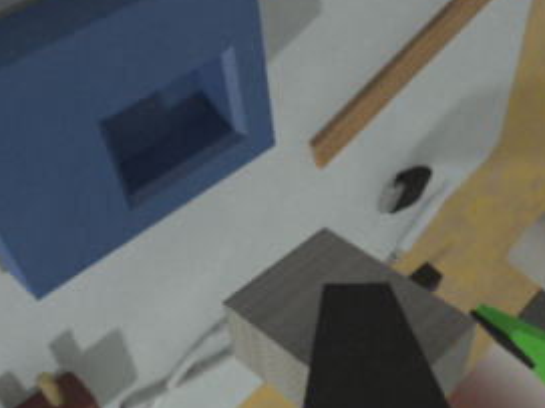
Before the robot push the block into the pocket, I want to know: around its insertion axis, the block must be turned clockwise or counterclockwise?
Counterclockwise
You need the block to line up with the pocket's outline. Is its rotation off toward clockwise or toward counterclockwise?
It's off toward clockwise.
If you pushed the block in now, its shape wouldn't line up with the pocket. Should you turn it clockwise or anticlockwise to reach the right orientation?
Turn it anticlockwise.
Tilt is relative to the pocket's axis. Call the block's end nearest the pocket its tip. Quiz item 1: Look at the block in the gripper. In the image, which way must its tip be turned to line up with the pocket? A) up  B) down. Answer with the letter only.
A
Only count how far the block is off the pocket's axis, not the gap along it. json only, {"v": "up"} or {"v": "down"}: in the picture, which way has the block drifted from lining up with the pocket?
{"v": "down"}
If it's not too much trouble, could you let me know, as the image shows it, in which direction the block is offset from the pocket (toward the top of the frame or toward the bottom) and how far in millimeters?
Toward the bottom of the frame, 15.7 mm
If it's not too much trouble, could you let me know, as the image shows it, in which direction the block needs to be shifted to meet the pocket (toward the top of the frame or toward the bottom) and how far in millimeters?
Toward the top of the frame, 15.7 mm
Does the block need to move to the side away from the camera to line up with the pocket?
No
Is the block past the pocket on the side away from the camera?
Yes
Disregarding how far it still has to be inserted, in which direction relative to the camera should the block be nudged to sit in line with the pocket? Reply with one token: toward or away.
toward
